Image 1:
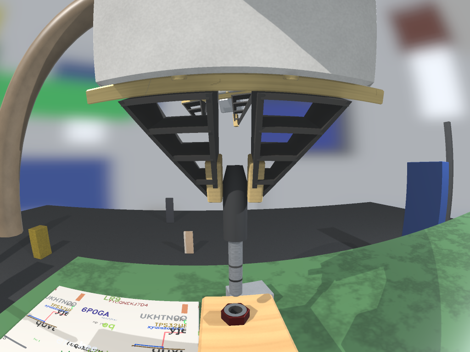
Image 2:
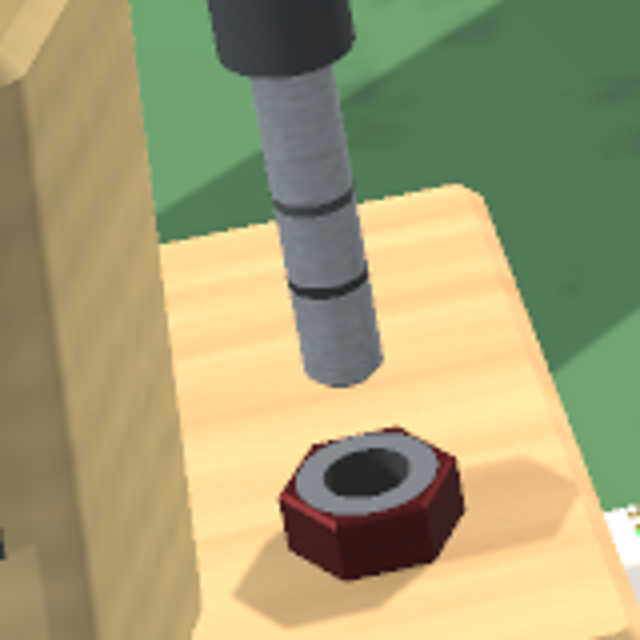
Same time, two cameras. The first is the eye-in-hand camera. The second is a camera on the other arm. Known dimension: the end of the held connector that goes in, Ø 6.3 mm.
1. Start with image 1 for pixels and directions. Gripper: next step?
It's lined up and straight, so slide it straight in.
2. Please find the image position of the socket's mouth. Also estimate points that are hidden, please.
[235, 309]
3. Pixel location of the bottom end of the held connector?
[235, 294]
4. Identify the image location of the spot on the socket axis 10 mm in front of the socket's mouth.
[235, 294]
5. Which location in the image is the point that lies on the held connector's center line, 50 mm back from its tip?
[235, 193]
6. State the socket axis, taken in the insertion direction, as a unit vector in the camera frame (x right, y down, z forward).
[0.00, 1.00, 0.03]
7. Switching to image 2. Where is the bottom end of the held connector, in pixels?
[345, 372]
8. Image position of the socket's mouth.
[366, 473]
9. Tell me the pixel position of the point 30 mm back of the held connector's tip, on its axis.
[286, 45]
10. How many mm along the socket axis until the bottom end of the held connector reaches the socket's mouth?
10.0 mm
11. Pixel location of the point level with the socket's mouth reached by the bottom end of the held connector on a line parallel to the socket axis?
[364, 474]
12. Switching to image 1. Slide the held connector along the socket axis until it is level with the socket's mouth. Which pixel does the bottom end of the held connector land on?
[235, 309]
